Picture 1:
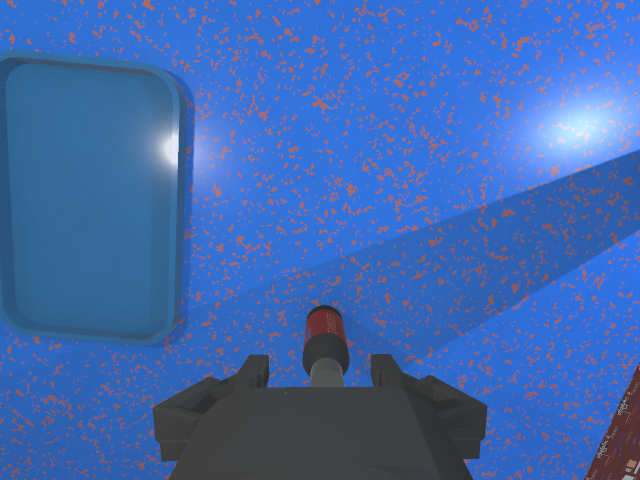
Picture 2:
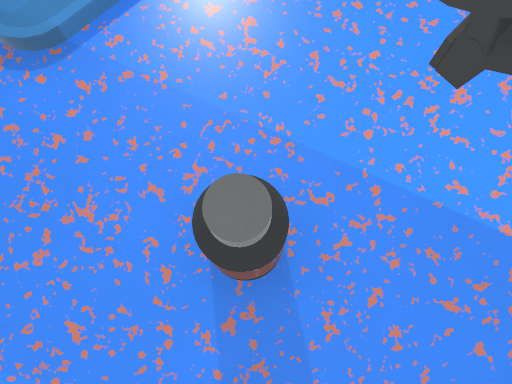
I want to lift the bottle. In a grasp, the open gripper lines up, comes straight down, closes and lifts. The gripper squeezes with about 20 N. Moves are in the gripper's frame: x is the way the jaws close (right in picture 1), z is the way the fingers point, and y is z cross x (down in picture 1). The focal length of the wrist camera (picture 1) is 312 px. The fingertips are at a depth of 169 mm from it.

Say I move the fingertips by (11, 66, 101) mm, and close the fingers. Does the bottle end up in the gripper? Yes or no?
Yes

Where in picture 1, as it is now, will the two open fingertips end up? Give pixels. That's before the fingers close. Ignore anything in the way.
(301, 372) and (363, 372)

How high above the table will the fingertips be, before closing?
107 mm
